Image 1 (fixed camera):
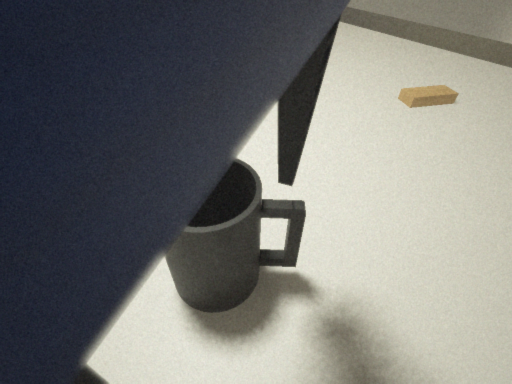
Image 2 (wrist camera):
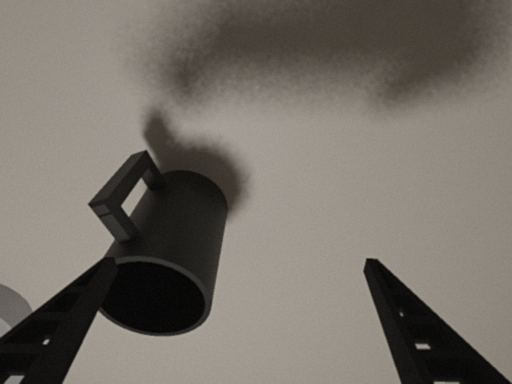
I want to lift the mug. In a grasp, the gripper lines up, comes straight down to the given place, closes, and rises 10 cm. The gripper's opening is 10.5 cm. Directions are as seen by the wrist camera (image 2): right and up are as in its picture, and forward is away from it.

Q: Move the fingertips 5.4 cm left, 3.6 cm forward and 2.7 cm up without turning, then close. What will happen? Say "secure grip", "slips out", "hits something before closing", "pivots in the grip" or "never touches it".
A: secure grip

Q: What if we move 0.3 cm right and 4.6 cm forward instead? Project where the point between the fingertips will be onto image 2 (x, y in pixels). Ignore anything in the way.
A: (248, 244)

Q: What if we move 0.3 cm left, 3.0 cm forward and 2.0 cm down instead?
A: (236, 287)

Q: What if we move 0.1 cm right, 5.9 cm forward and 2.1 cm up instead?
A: (246, 207)

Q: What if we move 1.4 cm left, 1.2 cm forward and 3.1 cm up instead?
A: (209, 190)
